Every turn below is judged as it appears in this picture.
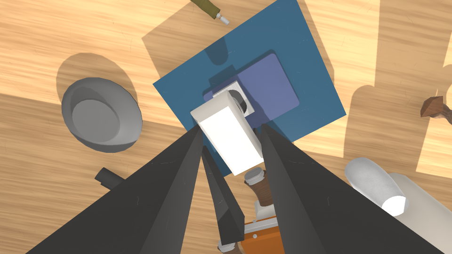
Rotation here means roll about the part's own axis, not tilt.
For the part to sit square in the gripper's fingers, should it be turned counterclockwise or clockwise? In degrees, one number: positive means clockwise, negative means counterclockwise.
31
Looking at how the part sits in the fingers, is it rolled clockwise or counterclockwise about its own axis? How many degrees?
counterclockwise, 31°
